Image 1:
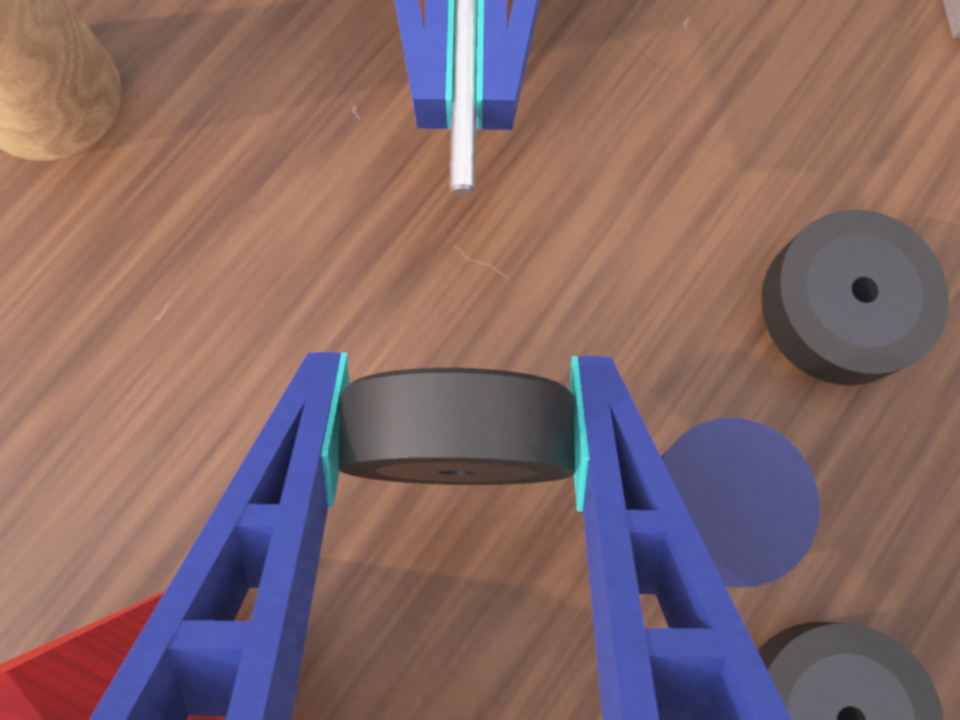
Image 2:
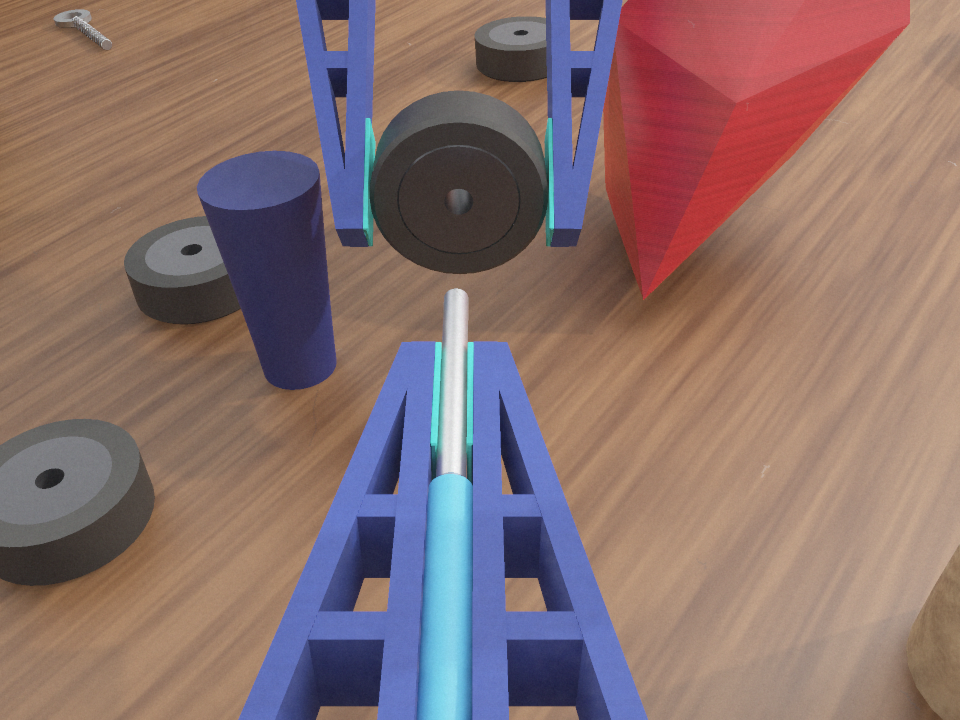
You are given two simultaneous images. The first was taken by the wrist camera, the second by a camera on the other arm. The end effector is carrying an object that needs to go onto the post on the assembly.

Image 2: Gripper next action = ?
It's lined up and straight, so slide it straight on.
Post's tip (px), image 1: [462, 192]
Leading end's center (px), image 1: [458, 391]
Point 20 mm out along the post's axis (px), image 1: [459, 338]
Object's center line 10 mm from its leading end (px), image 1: [456, 471]
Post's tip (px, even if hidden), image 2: [456, 296]
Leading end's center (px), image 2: [458, 201]
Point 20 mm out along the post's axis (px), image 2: [458, 223]
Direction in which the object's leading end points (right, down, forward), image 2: [0.00, 0.63, -0.78]
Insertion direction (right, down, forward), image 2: [0.00, 0.63, -0.78]
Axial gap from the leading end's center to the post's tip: 26.9 mm
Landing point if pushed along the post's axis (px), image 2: [456, 296]
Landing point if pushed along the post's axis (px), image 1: [462, 192]
